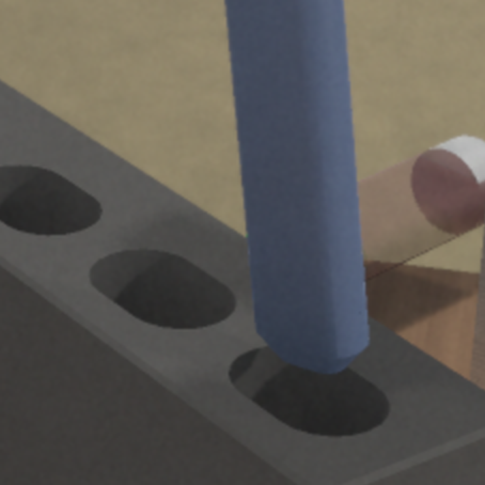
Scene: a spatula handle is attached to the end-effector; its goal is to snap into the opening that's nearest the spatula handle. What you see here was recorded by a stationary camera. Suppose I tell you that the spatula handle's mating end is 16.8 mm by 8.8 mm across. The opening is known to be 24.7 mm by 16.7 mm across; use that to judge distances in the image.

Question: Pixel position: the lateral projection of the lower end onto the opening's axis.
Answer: (309, 372)

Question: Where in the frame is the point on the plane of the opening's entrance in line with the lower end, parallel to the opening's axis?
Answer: (312, 376)

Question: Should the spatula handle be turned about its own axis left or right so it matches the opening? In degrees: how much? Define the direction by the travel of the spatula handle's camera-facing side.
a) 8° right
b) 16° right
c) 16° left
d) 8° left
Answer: c

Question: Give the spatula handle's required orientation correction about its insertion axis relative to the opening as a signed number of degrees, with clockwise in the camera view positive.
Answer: 16°

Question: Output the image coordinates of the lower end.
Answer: (313, 358)

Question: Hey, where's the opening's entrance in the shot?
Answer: (308, 389)

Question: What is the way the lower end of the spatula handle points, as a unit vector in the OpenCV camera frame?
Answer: [0.14, 0.90, 0.40]

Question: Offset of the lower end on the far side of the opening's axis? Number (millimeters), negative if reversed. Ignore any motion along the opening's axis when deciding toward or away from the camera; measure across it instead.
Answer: 4

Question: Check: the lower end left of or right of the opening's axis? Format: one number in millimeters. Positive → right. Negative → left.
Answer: 0

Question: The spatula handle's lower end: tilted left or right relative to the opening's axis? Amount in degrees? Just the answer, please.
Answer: 7° right

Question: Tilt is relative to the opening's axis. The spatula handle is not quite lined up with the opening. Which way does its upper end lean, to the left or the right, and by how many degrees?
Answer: To the left, 7°

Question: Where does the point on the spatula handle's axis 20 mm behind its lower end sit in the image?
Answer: (303, 232)

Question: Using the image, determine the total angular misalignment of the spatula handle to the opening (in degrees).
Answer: 7
